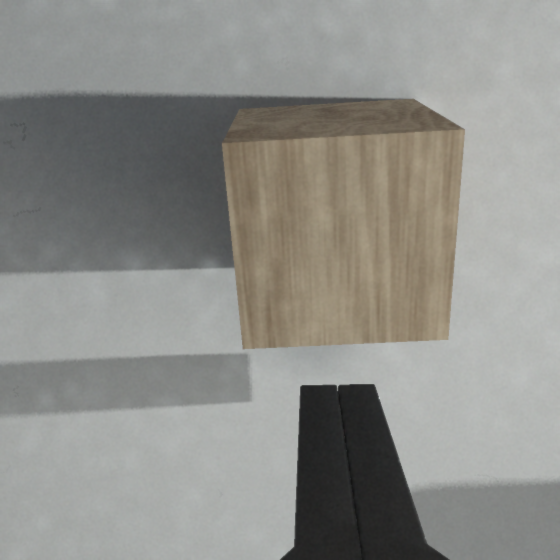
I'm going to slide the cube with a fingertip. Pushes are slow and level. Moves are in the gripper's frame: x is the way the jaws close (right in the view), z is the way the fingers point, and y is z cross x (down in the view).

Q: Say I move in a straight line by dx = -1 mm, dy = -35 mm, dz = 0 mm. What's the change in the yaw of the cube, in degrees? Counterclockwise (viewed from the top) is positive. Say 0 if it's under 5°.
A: 0

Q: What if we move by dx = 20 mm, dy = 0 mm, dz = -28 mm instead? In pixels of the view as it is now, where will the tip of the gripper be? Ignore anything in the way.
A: (461, 507)

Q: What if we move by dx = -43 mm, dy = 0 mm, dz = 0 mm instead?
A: (148, 416)

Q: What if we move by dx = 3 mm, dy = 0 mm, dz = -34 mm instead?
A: (373, 538)
